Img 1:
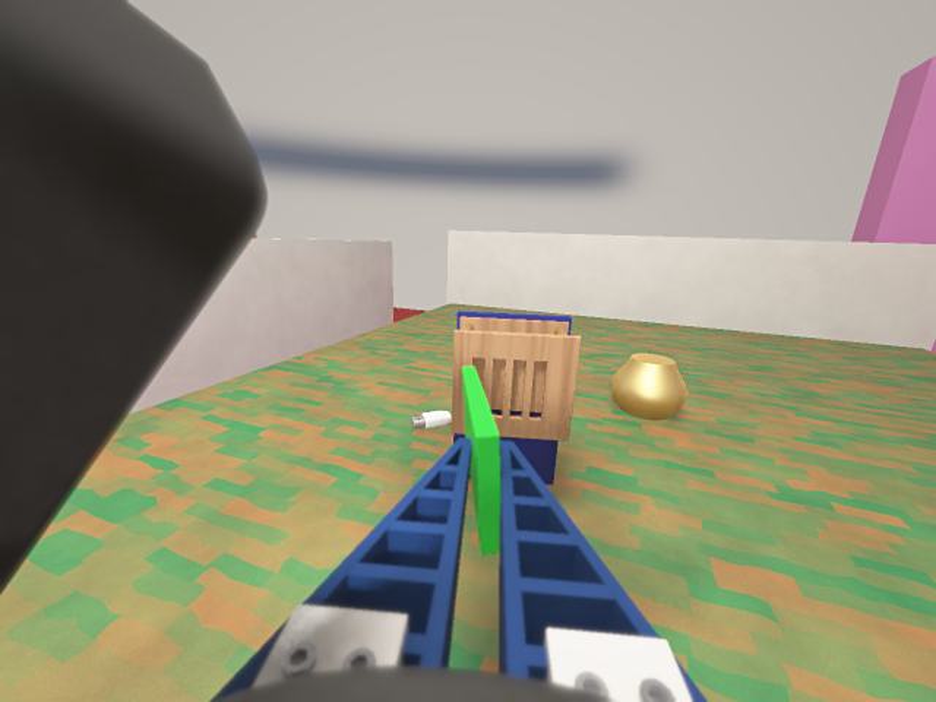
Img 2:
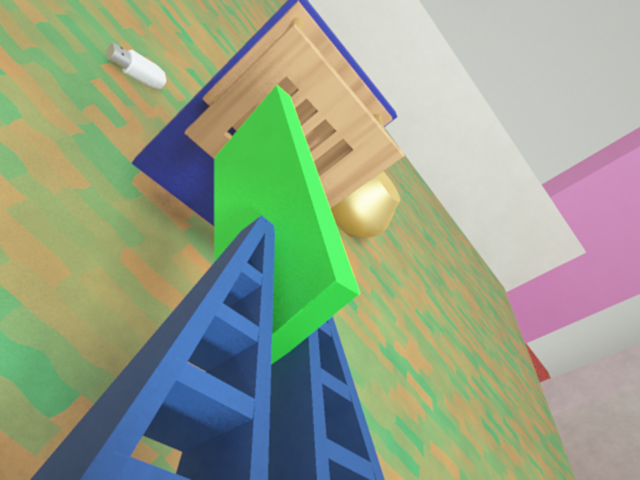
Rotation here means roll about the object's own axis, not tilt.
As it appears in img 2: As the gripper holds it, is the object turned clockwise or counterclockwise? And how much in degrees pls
Counterclockwise, 5.0°
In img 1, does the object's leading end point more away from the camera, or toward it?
Away
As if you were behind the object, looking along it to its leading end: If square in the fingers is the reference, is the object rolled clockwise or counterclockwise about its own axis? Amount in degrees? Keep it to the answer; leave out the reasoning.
Counterclockwise, 5.0°
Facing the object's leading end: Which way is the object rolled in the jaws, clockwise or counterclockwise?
Clockwise
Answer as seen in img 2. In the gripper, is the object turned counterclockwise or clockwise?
Counterclockwise
